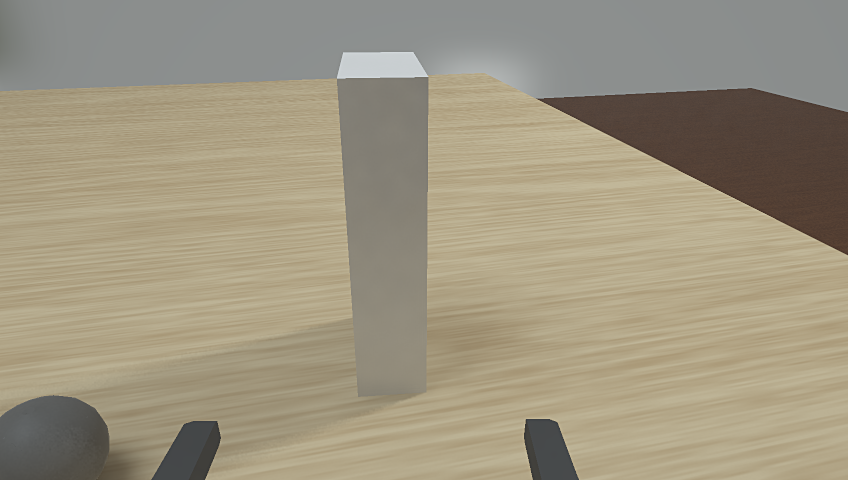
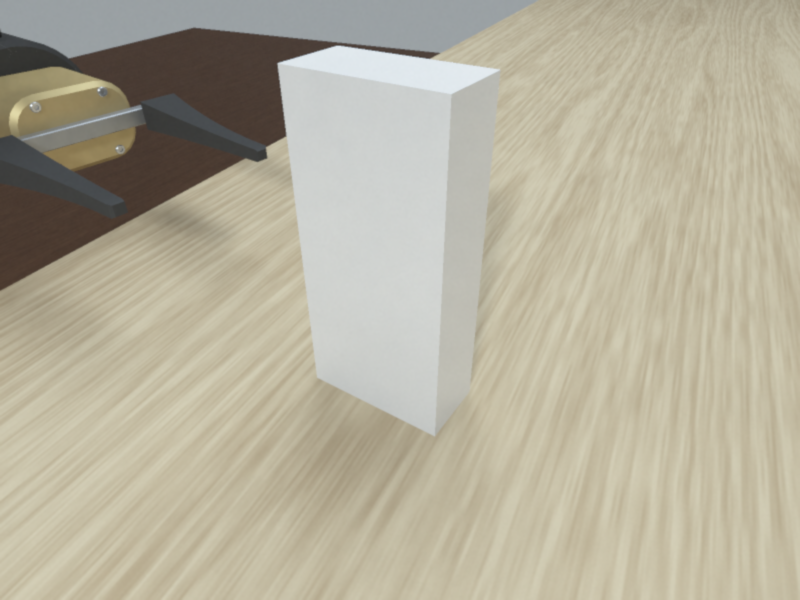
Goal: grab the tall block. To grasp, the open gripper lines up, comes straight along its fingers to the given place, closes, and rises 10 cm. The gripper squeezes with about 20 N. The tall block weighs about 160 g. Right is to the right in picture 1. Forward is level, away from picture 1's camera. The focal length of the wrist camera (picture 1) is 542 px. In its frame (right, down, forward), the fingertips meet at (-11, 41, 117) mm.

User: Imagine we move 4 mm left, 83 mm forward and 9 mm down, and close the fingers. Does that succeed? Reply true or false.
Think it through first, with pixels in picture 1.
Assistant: Open fingertips: (289, 273) and (472, 273)
Their height above the table: 51 mm
Way in: clear.
The fingers overlap it by 7 mm from their tips.
Width at the pads: 26 mm
Once gripped, the pads press on it head-on.
Weight: about 160 g
Center of mass: (385, 225)
The pads can hold that.
Answer: true
